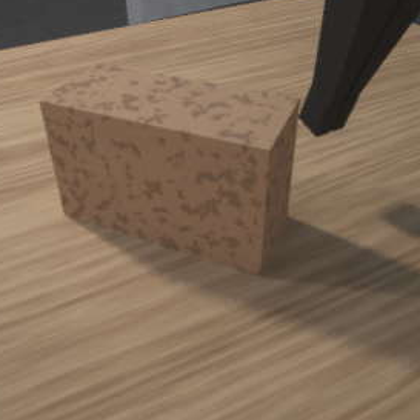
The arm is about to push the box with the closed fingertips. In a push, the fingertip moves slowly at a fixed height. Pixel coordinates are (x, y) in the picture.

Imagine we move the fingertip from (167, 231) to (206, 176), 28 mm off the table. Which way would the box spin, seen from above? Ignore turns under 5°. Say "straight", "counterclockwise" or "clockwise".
counterclockwise
